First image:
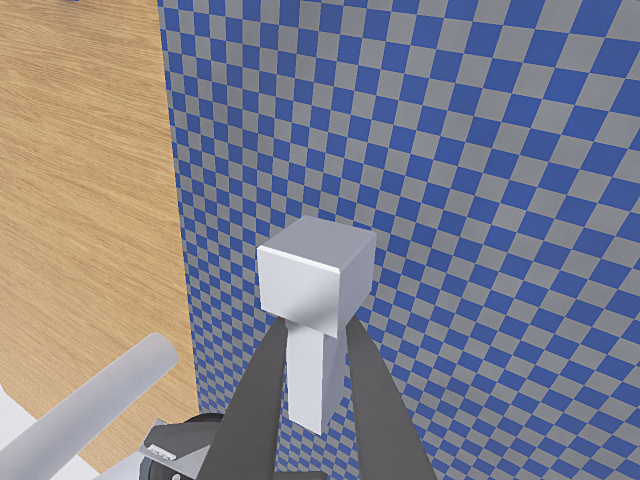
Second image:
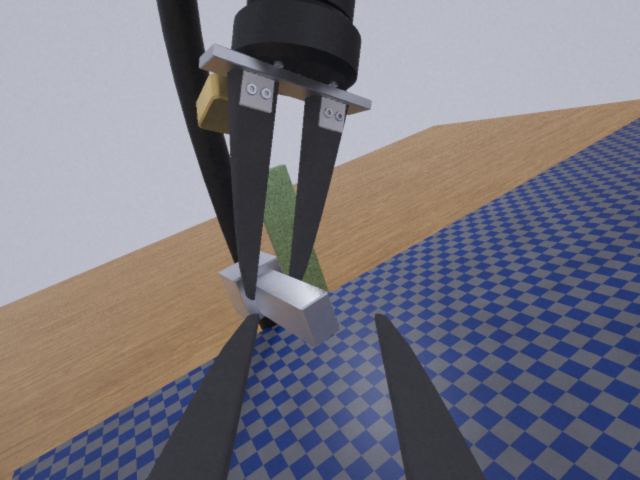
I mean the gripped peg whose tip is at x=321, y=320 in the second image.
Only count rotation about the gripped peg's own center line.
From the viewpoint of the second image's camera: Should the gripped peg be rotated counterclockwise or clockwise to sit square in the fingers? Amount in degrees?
Clockwise, 29°
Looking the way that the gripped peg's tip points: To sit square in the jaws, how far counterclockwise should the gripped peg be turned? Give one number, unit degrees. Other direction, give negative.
29
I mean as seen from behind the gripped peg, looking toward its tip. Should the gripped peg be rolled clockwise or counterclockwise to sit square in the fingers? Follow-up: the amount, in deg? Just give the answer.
Counterclockwise, 29°
